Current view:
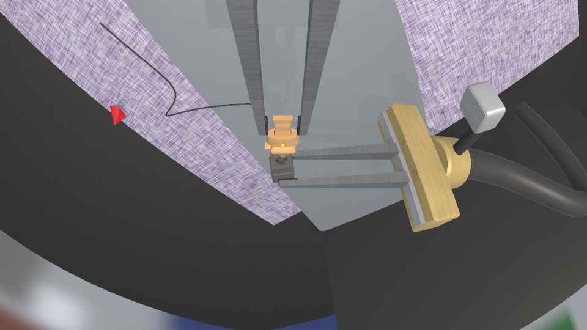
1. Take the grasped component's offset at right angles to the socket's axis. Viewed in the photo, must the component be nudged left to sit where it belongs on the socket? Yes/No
Yes
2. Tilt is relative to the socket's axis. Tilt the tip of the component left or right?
Right
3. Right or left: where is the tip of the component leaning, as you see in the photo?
left
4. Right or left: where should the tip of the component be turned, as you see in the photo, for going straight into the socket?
right
